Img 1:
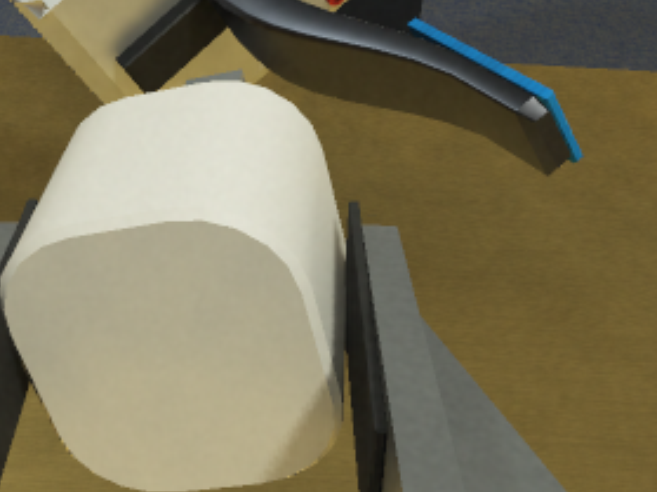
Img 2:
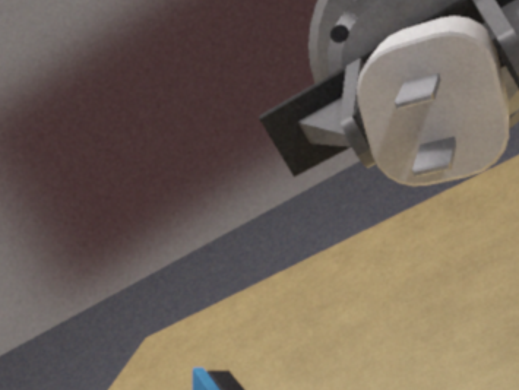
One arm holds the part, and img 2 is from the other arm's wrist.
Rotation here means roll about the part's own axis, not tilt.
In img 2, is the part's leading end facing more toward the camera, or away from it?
Toward
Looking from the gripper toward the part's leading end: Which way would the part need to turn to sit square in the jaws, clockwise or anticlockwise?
Clockwise
